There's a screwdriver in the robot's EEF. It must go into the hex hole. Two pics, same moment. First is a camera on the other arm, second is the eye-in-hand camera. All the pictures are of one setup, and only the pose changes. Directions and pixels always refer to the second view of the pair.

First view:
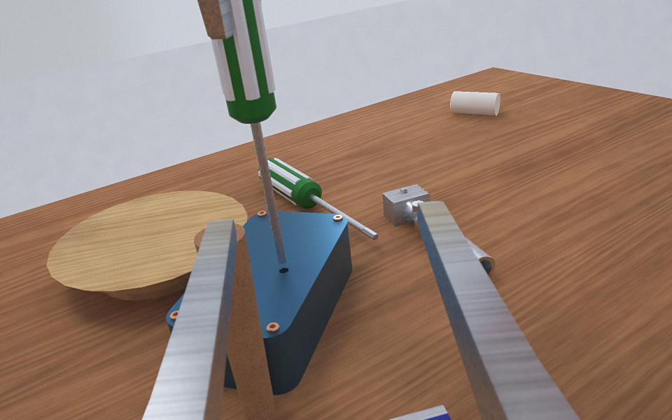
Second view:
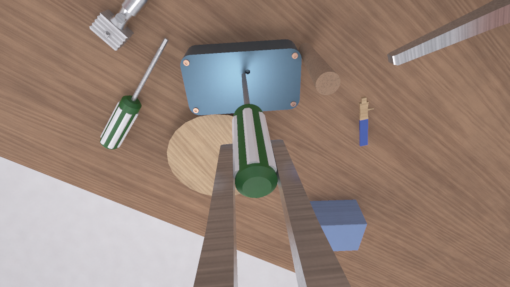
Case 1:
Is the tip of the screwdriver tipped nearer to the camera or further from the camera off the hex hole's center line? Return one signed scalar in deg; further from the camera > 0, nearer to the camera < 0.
0
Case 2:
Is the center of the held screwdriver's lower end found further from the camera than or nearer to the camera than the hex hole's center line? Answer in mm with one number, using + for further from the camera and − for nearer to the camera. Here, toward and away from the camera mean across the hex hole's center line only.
1.9
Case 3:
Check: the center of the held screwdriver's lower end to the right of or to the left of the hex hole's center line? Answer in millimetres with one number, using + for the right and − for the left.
-3.4
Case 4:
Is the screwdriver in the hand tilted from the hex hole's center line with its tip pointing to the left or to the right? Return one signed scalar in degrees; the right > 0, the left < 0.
-2
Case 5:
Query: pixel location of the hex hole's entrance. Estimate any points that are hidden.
x=247, y=71
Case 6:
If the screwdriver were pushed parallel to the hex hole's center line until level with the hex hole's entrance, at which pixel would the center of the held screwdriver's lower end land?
x=243, y=74
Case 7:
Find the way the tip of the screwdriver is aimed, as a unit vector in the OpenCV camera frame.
[-0.08, -0.57, 0.82]

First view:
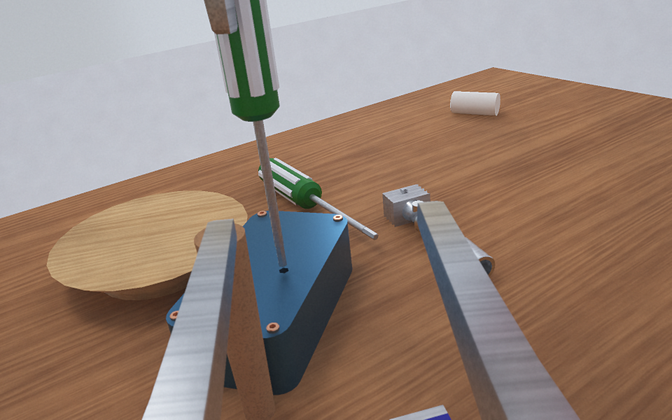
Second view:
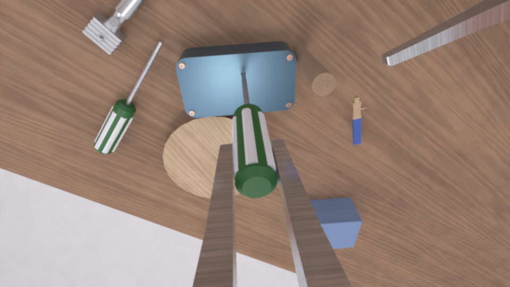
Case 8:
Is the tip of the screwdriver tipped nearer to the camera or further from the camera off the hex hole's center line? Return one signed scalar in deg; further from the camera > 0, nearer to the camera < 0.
0
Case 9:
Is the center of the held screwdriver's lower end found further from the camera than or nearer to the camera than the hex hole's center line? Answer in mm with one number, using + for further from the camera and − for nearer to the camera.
0.0
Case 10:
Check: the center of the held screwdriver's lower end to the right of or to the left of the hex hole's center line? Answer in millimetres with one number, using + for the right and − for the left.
0.0
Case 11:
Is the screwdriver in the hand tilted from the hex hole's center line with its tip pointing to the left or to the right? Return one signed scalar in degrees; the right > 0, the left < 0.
0
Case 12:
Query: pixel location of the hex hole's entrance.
x=243, y=73
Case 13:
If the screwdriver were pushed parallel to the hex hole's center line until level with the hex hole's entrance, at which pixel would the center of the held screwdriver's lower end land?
x=243, y=73
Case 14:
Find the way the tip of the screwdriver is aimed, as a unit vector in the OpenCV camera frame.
[-0.08, -0.57, 0.82]

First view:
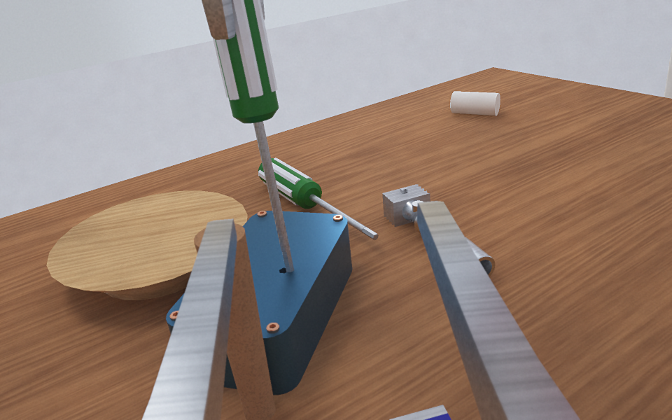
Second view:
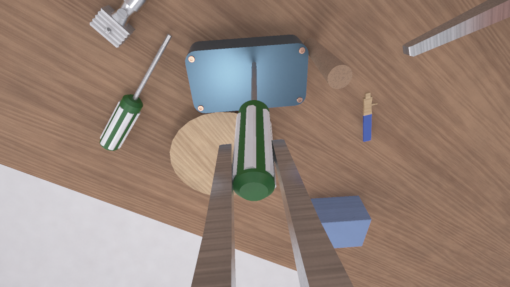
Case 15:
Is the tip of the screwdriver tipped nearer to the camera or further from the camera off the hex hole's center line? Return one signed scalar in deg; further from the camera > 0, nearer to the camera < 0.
-4
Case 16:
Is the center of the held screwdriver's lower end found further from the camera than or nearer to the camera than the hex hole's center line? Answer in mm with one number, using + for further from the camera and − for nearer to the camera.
-3.0
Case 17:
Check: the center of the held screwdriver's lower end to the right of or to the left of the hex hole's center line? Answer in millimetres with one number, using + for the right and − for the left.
0.7
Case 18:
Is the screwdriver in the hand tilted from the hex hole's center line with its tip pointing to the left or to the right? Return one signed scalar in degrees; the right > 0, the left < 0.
5
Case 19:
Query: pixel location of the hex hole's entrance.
x=254, y=67
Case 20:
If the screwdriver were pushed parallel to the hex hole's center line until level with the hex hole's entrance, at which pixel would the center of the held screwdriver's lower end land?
x=254, y=63
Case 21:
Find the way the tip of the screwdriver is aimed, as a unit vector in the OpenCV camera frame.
[0.00, -0.64, 0.77]

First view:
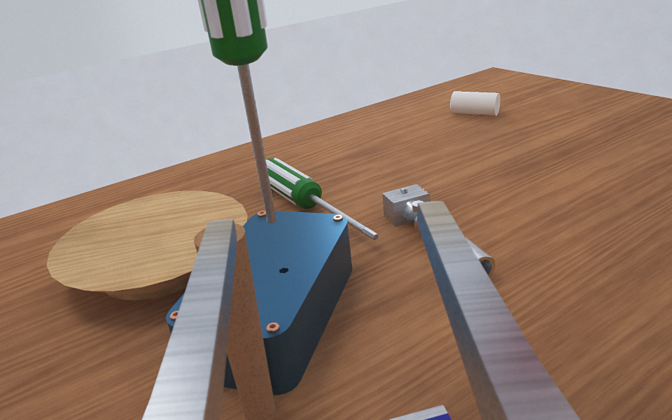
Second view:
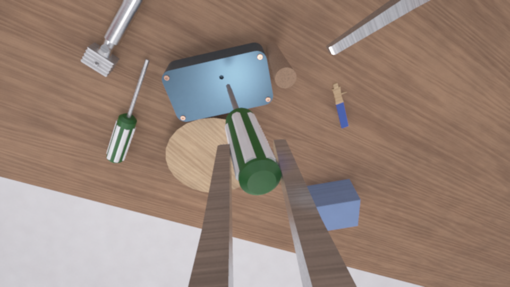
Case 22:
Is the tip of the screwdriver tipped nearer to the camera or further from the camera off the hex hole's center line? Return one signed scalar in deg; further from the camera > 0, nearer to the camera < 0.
5
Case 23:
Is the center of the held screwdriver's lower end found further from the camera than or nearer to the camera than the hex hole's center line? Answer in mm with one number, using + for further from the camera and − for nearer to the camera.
-3.8
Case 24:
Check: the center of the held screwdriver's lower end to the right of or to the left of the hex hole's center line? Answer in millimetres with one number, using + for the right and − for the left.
5.9
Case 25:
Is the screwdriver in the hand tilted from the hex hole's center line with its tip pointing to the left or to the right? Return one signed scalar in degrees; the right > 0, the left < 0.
-6
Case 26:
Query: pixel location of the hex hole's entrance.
x=221, y=77
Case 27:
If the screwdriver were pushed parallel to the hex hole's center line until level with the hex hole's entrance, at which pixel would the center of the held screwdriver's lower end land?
x=228, y=73
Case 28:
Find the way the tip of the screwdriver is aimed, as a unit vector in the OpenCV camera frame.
[-0.19, -0.49, 0.85]

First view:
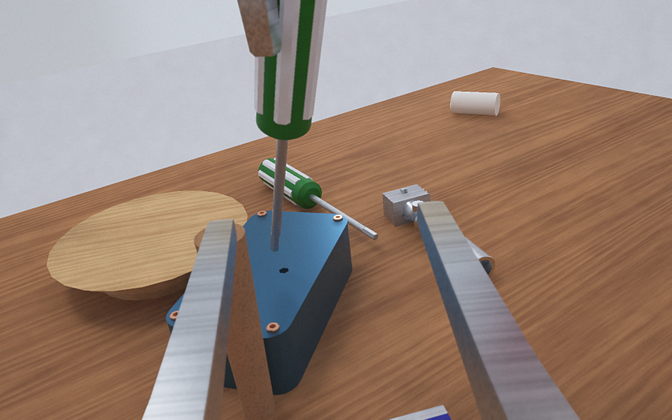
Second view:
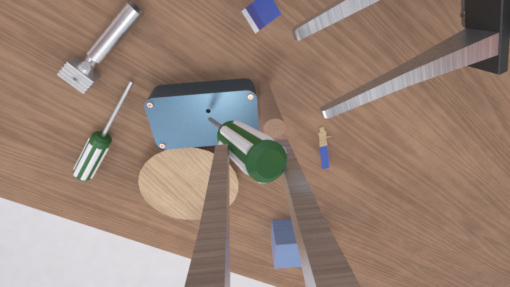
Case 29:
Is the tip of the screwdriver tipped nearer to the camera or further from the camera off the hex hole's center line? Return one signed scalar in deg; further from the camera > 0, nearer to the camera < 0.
23
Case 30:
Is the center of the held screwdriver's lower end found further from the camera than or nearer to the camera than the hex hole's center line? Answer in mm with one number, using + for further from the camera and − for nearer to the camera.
0.9
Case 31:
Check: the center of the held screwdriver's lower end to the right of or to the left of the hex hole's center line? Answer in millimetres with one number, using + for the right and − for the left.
2.3
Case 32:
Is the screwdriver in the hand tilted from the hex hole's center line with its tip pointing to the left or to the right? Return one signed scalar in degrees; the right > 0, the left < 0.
-11
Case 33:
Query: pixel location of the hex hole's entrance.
x=208, y=111
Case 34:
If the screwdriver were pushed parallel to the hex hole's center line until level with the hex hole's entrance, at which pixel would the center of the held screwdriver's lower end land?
x=210, y=112
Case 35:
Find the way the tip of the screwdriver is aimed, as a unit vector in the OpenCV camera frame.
[-0.34, -0.22, 0.91]
